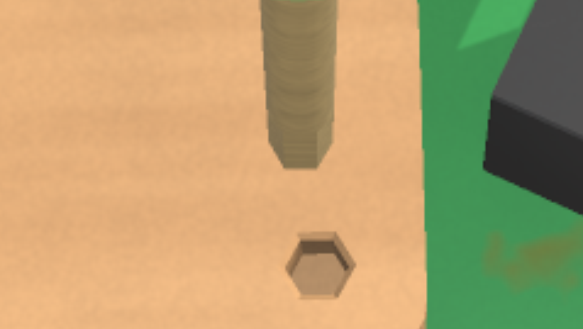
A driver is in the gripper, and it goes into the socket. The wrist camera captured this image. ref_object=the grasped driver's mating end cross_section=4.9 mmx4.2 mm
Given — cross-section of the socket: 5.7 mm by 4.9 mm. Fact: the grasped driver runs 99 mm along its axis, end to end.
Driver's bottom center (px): (300, 143)
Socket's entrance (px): (316, 265)
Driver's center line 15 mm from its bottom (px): (299, 80)
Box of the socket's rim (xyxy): [286, 238, 346, 293]
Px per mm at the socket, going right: 11.3
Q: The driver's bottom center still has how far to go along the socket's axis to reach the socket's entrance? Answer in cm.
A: Can't tell exactly when looking along the axis: about 1.5 to 3.6 cm. A side view would help.
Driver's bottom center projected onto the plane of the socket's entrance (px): (316, 237)
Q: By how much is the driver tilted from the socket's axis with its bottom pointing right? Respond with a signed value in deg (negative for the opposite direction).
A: -3
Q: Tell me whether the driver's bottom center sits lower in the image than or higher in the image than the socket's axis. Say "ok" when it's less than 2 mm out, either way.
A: Higher
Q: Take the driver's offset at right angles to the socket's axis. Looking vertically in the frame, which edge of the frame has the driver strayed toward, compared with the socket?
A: The top edge
